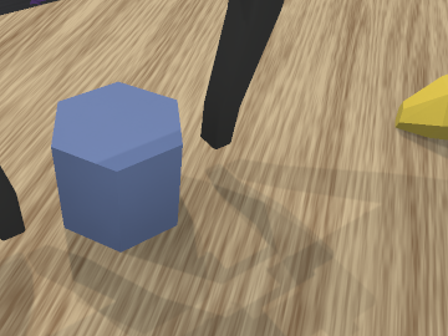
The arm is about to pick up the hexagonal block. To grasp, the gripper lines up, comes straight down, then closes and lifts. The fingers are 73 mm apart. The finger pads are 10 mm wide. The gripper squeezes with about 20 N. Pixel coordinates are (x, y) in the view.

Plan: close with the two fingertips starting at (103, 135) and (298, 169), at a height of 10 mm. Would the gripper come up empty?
Yes.
